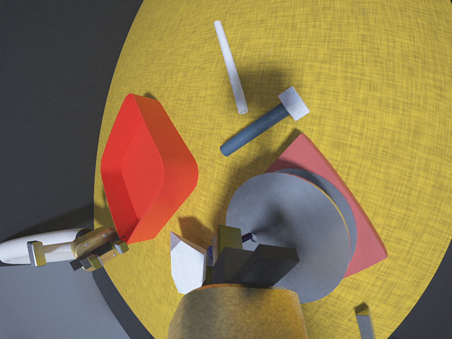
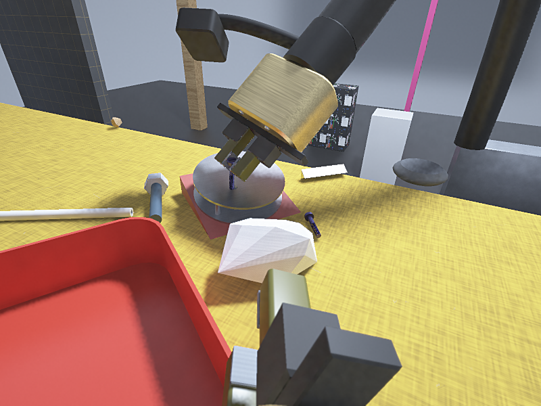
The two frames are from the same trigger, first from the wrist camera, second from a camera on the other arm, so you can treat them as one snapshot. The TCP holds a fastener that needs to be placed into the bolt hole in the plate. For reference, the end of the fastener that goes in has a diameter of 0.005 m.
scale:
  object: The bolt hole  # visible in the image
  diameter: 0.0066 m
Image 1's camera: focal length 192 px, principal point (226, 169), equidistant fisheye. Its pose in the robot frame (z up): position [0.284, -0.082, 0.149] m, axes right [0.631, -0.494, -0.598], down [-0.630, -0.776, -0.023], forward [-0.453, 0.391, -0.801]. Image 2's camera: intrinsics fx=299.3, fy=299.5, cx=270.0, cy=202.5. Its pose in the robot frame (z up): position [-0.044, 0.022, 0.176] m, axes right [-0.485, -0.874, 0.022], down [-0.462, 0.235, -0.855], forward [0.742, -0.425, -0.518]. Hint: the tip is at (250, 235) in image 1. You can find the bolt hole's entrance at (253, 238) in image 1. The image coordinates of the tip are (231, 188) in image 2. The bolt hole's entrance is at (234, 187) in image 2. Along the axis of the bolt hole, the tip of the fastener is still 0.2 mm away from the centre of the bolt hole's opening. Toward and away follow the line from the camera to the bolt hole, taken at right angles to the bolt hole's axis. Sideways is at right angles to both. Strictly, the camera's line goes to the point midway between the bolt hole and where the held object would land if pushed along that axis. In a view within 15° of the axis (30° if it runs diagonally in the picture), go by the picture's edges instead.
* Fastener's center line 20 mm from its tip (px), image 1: (229, 245)
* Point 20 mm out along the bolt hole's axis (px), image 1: (233, 249)
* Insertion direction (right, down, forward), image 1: [0.72, -0.11, 0.68]
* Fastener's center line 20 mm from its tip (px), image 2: (231, 172)
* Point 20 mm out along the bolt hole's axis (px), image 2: (234, 171)
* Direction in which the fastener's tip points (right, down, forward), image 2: [-0.10, 0.72, 0.69]
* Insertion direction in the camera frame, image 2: [-0.13, 0.73, 0.67]
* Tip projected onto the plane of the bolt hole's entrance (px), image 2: (231, 188)
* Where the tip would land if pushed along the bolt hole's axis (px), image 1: (250, 235)
